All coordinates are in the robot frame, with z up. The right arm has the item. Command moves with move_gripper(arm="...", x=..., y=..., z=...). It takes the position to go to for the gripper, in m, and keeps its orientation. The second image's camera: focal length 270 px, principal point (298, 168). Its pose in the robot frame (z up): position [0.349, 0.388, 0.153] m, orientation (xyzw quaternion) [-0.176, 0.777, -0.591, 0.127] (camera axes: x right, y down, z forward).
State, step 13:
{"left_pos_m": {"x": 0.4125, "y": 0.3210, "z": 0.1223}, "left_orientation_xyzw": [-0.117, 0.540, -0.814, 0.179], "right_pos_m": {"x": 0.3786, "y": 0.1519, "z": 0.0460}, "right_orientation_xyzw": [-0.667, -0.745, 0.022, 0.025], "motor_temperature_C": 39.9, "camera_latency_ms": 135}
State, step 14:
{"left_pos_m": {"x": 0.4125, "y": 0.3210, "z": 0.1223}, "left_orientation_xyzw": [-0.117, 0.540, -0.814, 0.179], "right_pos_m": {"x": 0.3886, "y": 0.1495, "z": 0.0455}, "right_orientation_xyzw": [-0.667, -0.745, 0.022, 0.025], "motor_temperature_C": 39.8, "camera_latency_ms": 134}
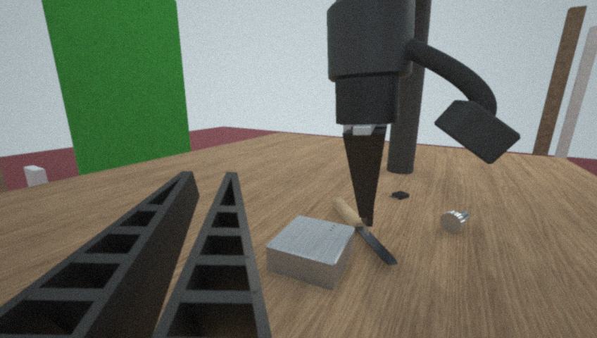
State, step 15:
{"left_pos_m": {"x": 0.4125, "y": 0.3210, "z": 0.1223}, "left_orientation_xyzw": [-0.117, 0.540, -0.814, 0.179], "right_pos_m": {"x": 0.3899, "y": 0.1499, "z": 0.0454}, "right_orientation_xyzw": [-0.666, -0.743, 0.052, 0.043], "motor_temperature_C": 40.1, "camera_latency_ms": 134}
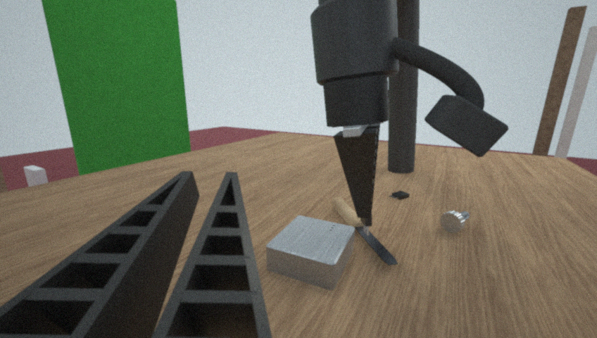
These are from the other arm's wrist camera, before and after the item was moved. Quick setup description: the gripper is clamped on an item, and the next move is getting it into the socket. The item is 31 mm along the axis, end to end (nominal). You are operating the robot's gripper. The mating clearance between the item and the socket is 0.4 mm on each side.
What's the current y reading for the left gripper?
0.3210 m

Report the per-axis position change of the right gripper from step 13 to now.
{"x": 0.0113, "y": -0.0020, "z": -0.0006}

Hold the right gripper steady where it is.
move_gripper(arm="right", x=0.3899, y=0.1499, z=0.0454)
